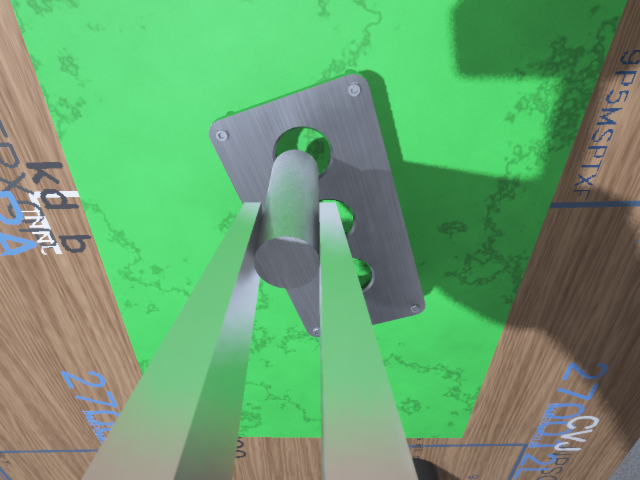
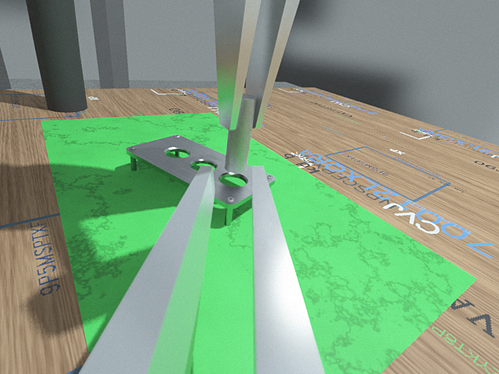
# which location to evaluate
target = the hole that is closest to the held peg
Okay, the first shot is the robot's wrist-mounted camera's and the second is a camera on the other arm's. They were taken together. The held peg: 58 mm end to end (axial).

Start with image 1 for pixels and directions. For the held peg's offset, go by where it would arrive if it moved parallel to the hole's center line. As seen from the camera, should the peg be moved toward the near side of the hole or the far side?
near
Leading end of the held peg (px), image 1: (295, 171)
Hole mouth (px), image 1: (303, 156)
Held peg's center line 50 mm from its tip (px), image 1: (288, 247)
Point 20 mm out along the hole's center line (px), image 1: (301, 178)
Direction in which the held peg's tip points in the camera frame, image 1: [0.00, -0.56, 0.83]
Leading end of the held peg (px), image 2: (235, 168)
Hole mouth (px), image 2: (233, 179)
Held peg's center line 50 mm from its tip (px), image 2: (242, 107)
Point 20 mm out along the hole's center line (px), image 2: (236, 157)
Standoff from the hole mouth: 8.2 mm
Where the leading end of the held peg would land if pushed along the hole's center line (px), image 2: (234, 177)
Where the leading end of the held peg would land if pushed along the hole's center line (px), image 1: (296, 162)
